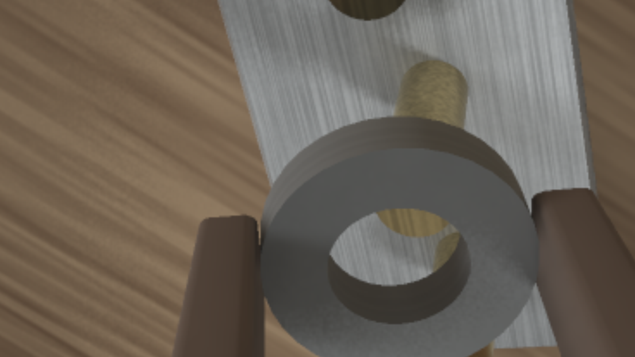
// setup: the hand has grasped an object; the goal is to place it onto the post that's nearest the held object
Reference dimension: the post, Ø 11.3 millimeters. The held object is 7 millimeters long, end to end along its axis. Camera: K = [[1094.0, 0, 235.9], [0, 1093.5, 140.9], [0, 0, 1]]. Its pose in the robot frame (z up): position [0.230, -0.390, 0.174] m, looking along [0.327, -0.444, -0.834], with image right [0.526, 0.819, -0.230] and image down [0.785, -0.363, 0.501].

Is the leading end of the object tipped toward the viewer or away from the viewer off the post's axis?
Away
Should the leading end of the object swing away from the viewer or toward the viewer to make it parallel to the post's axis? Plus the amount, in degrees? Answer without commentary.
2° toward
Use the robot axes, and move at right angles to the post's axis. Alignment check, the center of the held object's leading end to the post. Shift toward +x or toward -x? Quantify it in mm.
9.5 mm +x
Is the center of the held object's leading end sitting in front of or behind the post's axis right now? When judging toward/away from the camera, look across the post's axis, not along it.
In front
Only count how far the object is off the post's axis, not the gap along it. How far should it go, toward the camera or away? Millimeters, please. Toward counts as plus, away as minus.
-10.2 mm
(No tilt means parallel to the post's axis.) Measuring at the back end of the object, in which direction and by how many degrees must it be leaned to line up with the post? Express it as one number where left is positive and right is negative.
+12°
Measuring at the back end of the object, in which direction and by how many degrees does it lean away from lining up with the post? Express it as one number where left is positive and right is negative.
-12°
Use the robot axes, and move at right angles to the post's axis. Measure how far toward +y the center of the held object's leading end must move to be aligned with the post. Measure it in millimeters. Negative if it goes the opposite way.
-4.4
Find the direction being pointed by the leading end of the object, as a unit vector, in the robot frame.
[-0.09, -0.18, -0.98]
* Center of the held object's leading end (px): (392, 230)
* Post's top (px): (414, 204)
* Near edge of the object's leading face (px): (412, 115)
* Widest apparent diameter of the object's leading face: 266 px
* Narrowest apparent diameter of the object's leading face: 217 px
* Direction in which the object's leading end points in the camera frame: [0.03, -0.50, 0.87]
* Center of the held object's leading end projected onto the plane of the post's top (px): (410, 139)
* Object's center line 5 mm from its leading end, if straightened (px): (387, 255)
